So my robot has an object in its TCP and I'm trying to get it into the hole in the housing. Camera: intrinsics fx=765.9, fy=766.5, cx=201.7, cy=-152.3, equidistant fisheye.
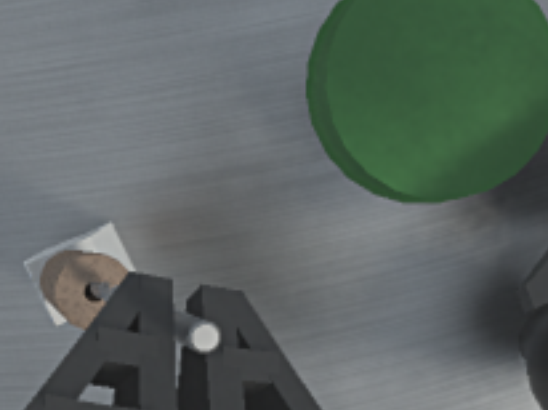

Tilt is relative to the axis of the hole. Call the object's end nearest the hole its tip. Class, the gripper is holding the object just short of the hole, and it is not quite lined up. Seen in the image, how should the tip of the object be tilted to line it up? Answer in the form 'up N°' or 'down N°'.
down 2°
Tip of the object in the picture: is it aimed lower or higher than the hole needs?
higher
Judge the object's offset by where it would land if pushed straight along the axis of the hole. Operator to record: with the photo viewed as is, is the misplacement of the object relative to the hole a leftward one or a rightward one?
Rightward
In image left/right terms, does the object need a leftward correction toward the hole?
Yes
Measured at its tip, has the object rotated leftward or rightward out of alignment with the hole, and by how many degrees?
Leftward, 3°
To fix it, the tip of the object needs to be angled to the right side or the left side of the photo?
It needs to be angled to the right side.
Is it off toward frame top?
Yes
